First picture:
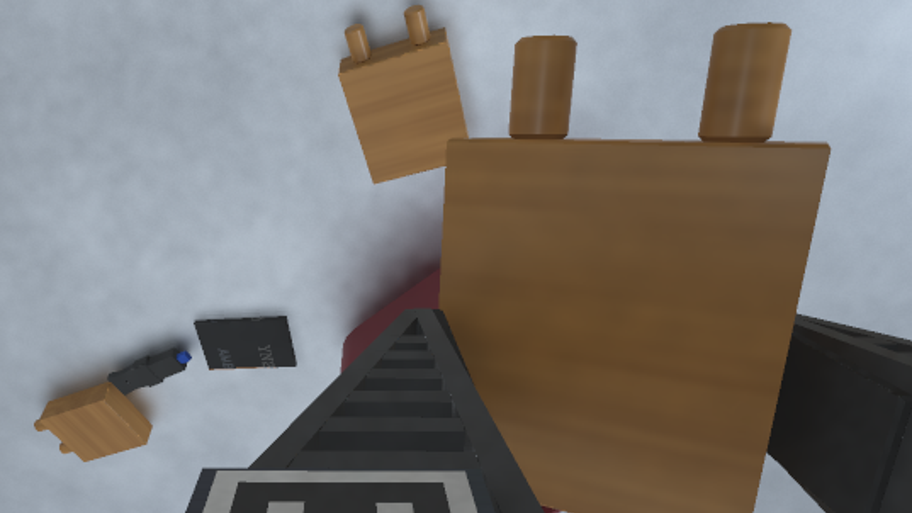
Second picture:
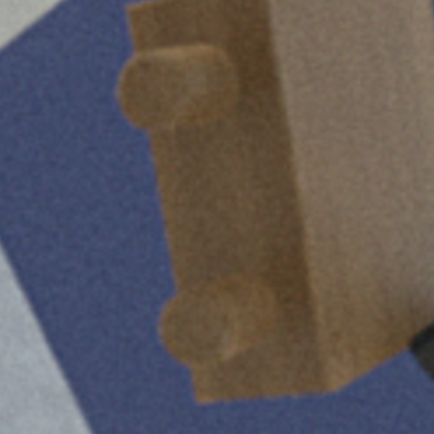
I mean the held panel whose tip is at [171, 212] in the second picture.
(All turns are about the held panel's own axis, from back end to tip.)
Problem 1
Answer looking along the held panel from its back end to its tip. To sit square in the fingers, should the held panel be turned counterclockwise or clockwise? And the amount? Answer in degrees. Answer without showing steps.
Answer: 32 deg clockwise
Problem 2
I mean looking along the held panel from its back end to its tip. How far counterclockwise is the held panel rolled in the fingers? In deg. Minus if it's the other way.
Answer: 32
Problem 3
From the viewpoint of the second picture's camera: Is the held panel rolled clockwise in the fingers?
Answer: Yes
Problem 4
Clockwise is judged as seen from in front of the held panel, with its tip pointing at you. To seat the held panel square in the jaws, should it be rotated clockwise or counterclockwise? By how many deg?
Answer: 32 deg counterclockwise
